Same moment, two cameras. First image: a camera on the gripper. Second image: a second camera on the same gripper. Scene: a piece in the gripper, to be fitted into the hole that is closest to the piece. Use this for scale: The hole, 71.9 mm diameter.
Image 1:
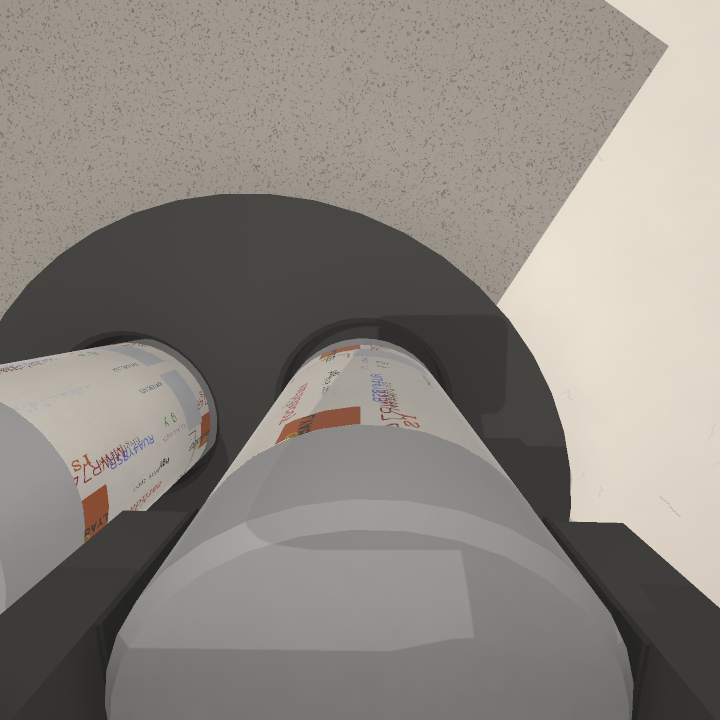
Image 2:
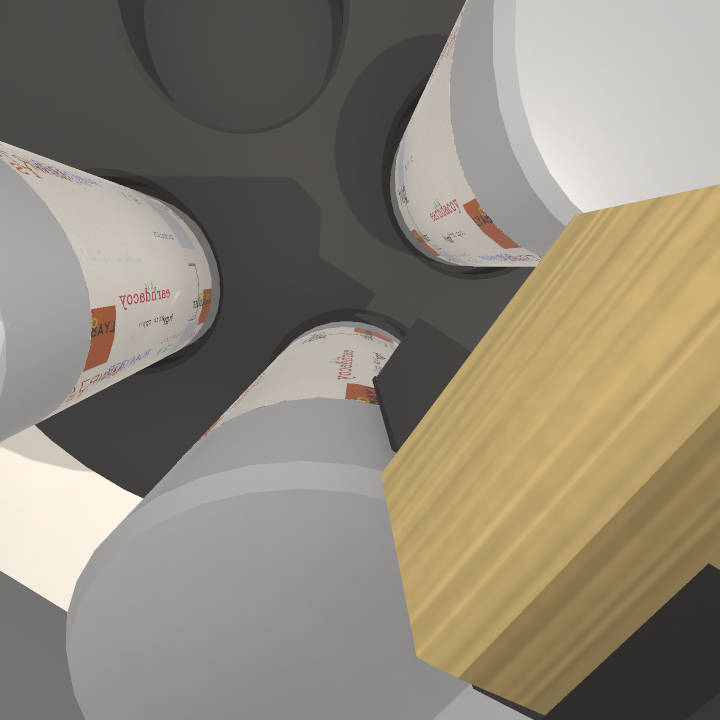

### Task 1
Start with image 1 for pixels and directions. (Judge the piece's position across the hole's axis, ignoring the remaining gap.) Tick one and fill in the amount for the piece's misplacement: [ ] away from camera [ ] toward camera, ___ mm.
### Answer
Away from camera, 2 mm
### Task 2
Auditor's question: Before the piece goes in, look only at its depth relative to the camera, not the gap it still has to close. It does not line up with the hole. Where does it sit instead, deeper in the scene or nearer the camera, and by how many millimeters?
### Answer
Deeper in the scene, 2 mm
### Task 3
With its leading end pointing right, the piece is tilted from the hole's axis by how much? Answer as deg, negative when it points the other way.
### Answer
-2
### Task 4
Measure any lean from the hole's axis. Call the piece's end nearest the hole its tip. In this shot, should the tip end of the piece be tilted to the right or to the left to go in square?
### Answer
It should be tilted to the right.
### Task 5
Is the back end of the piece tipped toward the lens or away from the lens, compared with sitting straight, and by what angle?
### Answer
Away from the lens, 3°
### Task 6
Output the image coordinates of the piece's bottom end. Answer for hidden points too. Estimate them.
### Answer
(363, 415)
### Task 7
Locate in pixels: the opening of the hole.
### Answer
(363, 408)
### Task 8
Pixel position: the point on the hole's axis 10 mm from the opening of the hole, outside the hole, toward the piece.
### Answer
(362, 416)
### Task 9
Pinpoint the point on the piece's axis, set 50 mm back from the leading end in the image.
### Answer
(364, 487)
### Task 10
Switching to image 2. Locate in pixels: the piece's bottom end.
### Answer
(347, 398)
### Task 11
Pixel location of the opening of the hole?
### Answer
(351, 397)
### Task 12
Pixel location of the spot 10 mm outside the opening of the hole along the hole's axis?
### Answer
(352, 406)
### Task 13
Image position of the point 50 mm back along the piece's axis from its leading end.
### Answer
(339, 464)
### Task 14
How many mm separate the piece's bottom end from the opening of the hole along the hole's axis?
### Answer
4 mm
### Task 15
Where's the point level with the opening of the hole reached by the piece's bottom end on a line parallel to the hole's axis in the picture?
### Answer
(347, 394)
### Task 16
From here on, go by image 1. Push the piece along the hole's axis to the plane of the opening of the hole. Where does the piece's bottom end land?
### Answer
(363, 412)
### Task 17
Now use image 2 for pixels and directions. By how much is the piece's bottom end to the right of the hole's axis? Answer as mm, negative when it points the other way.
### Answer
-2
